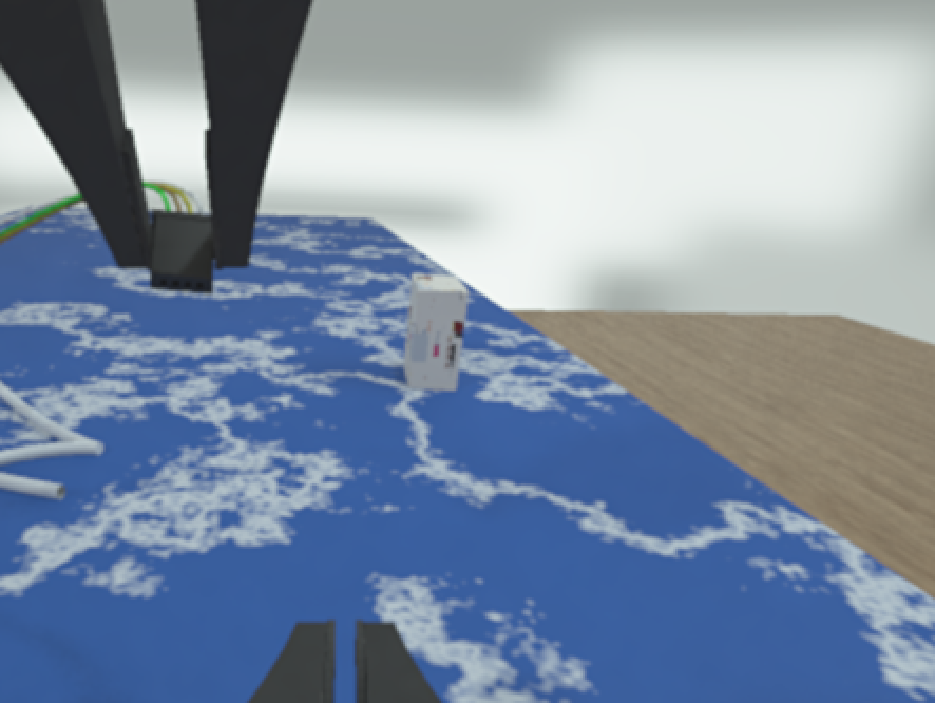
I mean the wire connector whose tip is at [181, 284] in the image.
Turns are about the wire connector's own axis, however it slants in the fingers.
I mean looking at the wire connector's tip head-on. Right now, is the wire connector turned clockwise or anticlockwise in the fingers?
Clockwise
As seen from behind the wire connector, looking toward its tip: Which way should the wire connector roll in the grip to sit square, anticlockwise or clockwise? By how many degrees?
Clockwise, 6.9°
